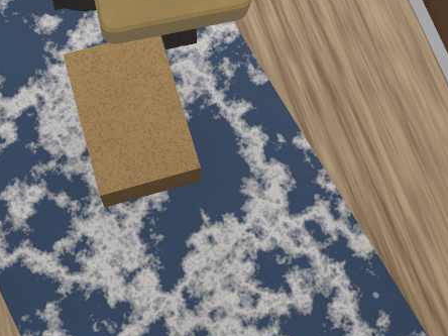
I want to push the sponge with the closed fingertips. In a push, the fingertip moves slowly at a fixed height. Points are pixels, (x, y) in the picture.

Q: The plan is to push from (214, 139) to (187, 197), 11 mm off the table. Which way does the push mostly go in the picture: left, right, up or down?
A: down

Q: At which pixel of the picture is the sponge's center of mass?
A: (131, 117)

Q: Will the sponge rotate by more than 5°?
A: Yes.
